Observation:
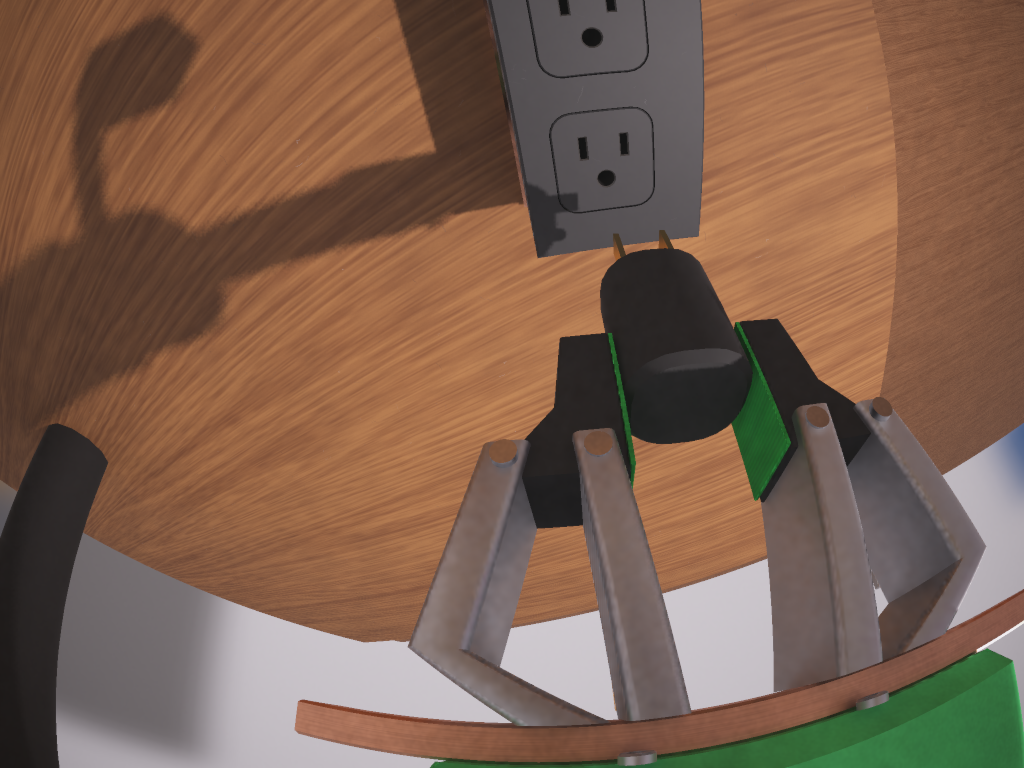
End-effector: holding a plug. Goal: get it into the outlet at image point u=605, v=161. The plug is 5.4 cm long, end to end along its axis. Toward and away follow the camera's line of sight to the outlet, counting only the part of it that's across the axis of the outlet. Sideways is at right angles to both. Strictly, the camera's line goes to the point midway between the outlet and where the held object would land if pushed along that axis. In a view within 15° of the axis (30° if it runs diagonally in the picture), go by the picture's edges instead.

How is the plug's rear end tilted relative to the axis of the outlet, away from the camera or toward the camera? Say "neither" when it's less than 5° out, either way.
neither
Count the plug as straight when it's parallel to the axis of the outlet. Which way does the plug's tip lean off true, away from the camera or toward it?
Away
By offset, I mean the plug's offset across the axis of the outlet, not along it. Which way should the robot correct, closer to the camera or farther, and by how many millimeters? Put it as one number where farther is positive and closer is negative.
-17 mm
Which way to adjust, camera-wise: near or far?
Near.
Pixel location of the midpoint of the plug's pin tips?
[638, 256]
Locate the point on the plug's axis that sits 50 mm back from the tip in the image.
[684, 393]
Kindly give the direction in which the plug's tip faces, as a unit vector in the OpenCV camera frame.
[0.02, -0.74, 0.67]
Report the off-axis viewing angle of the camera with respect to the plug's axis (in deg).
34.4°
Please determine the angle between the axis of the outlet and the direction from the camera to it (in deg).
24.3°
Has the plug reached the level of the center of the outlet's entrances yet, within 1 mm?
no
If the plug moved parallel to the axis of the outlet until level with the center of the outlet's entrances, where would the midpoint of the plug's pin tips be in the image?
[614, 211]
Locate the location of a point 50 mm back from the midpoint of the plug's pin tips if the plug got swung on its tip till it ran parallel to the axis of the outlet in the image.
[700, 392]
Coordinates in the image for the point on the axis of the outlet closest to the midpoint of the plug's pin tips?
[629, 199]
